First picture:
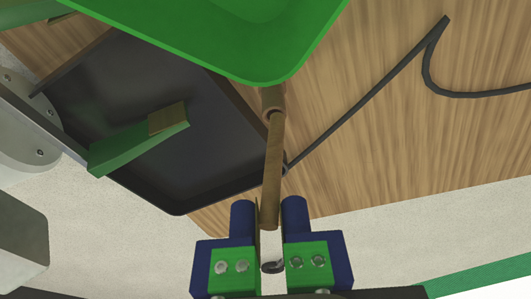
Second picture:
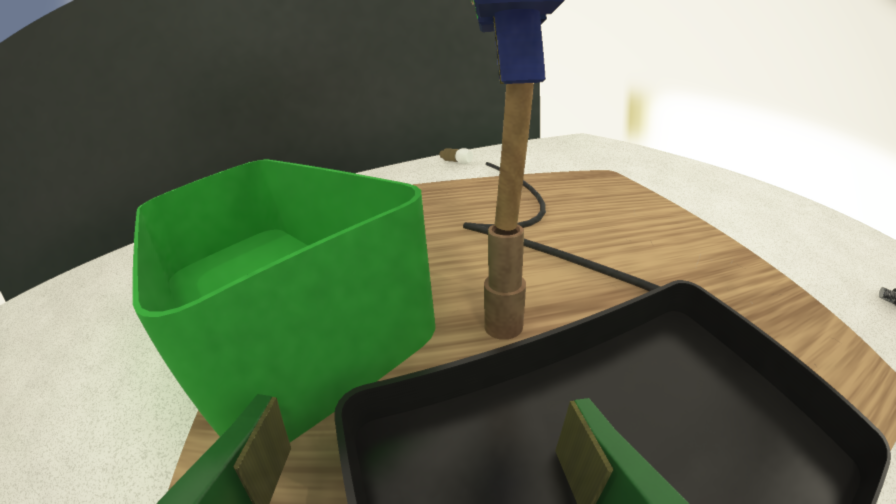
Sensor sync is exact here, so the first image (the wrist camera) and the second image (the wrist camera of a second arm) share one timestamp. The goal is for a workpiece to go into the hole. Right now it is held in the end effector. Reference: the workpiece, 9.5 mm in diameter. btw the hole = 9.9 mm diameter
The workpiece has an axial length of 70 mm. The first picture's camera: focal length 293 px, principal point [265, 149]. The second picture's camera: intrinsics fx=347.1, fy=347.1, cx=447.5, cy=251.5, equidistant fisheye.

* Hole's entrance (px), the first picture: [274, 116]
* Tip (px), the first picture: [277, 117]
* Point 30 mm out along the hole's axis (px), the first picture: [277, 152]
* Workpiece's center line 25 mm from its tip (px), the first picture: [274, 150]
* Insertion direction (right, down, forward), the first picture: [-0.03, -0.73, 0.68]
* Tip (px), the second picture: [505, 224]
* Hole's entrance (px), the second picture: [505, 229]
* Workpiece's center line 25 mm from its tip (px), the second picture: [512, 169]
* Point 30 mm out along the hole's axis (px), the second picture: [505, 158]
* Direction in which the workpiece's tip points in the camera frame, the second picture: [-0.01, 0.81, 0.59]
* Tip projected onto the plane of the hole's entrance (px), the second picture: [505, 227]
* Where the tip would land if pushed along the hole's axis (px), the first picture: [277, 116]

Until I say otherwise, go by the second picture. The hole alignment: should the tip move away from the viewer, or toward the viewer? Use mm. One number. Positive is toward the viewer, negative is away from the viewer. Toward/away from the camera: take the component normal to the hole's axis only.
1.9

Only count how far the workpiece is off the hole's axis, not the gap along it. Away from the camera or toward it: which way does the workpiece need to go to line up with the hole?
toward

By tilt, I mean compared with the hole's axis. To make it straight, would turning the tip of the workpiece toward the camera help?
Yes

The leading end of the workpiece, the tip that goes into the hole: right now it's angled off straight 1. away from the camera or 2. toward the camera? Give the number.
1

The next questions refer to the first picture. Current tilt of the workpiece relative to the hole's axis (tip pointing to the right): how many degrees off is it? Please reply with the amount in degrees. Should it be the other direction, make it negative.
8

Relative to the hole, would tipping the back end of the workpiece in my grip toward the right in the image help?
Yes
